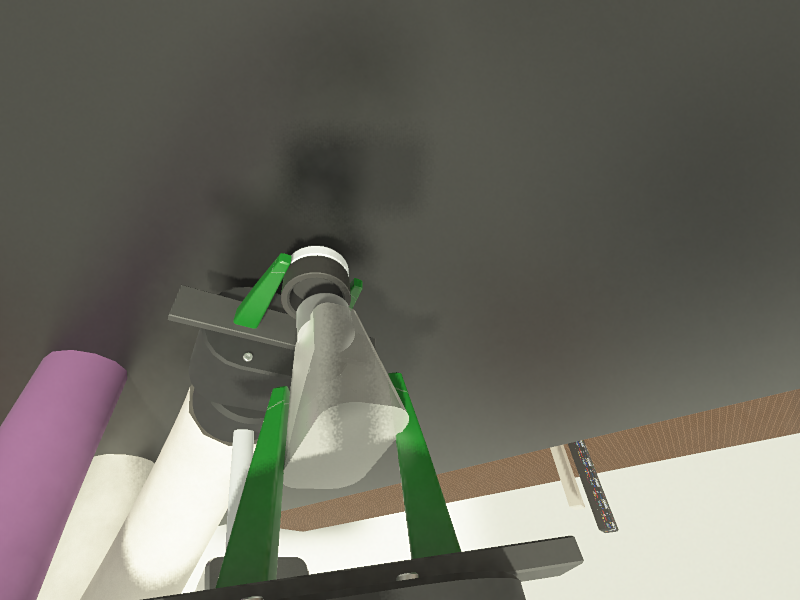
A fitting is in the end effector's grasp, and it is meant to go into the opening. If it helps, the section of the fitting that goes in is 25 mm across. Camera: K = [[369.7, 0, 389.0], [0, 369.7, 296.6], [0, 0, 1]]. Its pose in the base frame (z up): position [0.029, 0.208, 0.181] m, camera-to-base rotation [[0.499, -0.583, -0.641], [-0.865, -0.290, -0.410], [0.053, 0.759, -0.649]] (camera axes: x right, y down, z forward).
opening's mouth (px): x=316, y=300
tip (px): x=323, y=312
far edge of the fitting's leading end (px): x=322, y=331
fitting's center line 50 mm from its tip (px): x=336, y=400
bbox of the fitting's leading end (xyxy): [297, 292, 348, 331]
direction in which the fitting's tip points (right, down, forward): [-0.23, -0.61, 0.76]
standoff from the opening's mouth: 5.7 mm
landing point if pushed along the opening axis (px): x=323, y=304
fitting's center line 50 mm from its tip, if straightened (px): x=322, y=404
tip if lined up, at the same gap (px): x=316, y=308
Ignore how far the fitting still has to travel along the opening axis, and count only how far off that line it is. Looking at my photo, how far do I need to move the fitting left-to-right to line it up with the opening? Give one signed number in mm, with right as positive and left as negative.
-3.2 mm
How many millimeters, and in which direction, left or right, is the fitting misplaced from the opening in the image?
3.2 mm, right
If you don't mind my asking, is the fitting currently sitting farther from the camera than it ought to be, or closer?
farther
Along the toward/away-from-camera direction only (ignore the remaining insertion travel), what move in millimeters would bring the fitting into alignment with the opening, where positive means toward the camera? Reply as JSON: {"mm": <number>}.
{"mm": 2.7}
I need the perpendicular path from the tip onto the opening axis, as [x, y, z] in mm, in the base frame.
[1.3, 4.0, -0.3]
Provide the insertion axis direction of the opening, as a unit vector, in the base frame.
[-0.17, -0.01, -0.99]
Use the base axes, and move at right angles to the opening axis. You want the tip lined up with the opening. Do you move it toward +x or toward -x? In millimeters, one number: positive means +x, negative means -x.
1.3
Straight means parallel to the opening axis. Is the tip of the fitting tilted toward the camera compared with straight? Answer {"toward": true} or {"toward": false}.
{"toward": false}
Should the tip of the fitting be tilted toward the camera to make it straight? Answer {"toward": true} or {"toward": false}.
{"toward": true}
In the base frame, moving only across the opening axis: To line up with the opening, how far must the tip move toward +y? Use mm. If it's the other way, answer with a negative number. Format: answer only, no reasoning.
4.0
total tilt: 6.0°
